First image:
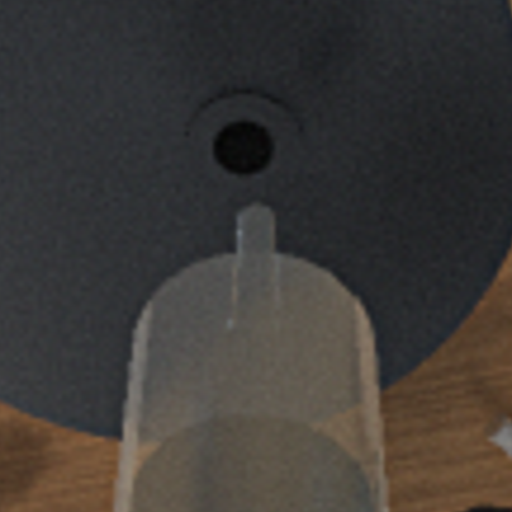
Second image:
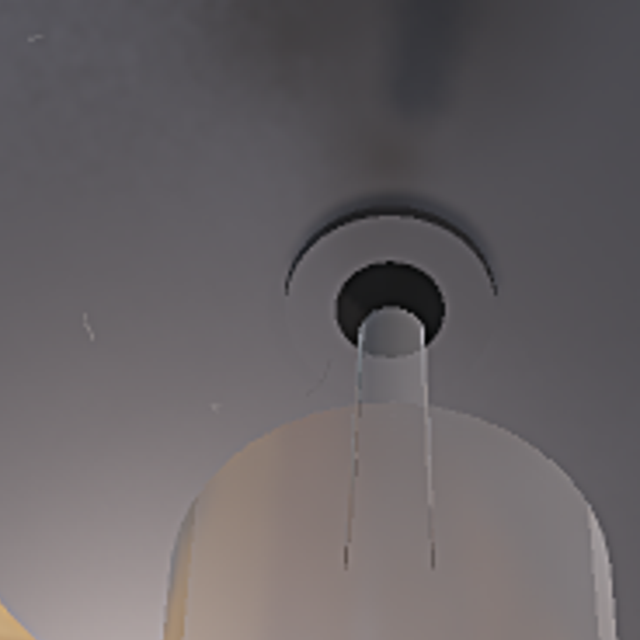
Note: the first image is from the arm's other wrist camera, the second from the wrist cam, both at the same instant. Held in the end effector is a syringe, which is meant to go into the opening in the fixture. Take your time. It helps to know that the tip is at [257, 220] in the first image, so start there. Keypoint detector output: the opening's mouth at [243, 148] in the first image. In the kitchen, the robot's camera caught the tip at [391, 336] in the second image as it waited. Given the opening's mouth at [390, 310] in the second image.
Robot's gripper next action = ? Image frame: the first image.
Move the syringe 1.6 mm left and 3.3 mm to the near side. Then slide it straight in.
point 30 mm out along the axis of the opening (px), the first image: [239, 301]
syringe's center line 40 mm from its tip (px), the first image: [251, 459]
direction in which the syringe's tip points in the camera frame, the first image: [0.02, -0.63, 0.78]
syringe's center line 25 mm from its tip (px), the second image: [389, 597]
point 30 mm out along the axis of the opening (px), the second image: [385, 608]
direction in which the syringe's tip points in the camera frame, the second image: [0.01, -0.64, 0.77]
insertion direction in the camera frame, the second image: [0.02, -0.64, 0.77]
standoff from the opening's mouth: 9.2 mm
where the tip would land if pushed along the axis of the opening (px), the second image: [392, 254]
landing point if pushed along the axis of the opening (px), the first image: [257, 176]

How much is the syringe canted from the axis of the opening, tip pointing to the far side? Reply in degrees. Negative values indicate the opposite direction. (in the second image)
0
